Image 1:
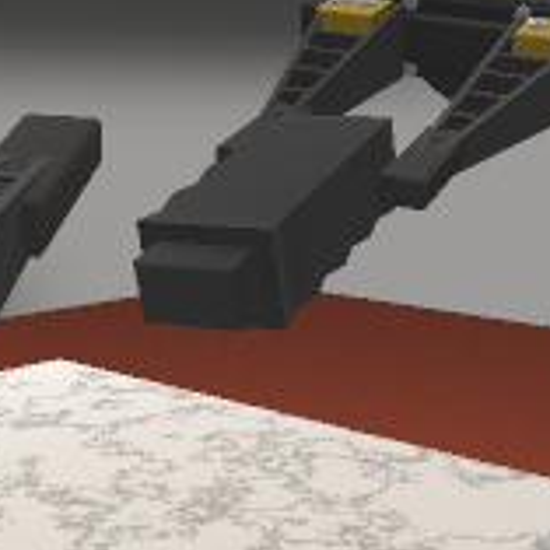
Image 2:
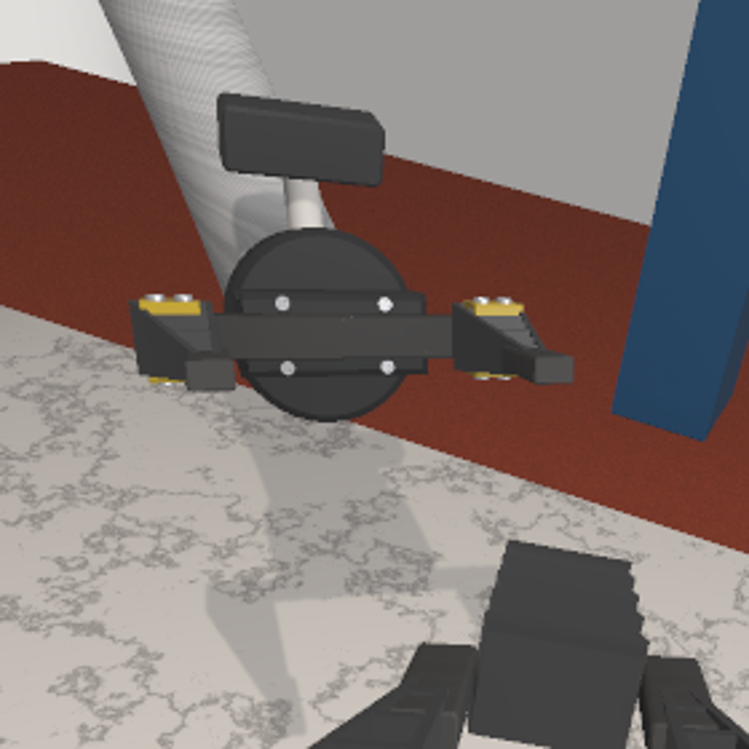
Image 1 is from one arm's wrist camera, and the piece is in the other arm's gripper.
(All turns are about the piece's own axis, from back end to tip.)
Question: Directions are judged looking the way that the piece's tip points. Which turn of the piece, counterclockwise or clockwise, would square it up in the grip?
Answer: Counterclockwise

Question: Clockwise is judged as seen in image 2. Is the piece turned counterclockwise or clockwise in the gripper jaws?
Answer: Clockwise

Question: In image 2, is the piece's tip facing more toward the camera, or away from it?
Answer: Away

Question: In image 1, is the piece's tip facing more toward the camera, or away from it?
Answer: Toward

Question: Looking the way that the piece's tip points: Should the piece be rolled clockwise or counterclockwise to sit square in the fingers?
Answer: Counterclockwise
